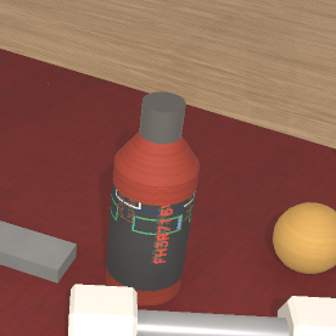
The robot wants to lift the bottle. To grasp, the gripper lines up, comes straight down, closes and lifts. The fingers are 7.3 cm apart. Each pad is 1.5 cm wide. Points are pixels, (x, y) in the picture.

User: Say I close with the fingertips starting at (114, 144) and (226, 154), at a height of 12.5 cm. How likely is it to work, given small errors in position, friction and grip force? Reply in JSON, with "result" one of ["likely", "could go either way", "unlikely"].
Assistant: {"result": "could go either way"}
